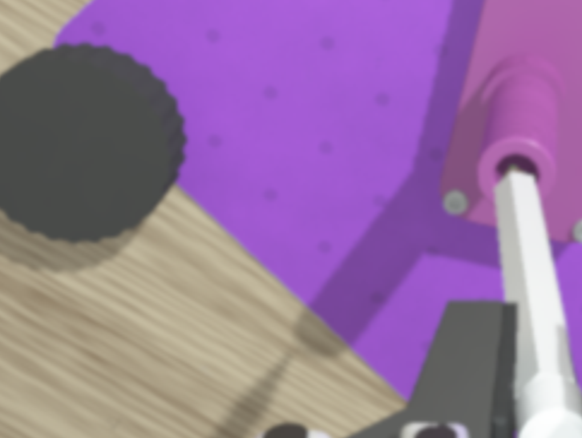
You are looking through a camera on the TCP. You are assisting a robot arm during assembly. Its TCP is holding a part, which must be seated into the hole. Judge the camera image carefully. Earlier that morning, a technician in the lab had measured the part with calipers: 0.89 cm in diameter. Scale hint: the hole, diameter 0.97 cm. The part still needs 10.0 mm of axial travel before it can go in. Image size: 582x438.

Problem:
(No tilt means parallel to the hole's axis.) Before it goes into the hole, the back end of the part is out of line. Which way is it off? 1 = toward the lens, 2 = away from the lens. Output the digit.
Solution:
1
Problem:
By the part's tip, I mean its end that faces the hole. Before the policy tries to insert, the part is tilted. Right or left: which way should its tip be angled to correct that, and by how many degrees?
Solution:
Right, 5 degrees
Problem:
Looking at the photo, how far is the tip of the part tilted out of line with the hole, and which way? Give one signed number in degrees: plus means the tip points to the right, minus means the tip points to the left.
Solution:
-5°
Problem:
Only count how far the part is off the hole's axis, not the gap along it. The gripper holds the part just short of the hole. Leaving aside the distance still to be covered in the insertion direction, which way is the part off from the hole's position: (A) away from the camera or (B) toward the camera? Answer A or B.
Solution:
B
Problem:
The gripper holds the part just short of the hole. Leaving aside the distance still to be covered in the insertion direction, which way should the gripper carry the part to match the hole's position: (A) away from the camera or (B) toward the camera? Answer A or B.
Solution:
A
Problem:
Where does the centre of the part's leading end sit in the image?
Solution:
(512, 167)
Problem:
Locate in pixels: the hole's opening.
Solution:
(515, 176)
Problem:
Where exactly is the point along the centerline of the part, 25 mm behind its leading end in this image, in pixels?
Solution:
(519, 212)
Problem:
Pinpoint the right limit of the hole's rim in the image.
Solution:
(537, 178)
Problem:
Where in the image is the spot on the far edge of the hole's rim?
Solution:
(513, 196)
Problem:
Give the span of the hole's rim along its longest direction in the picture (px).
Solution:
44
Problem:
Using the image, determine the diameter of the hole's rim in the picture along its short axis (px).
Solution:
40
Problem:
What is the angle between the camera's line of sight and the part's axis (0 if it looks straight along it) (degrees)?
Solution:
19
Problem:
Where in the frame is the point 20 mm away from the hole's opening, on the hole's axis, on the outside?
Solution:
(511, 219)
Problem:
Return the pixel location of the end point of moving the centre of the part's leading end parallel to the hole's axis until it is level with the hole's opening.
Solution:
(515, 148)
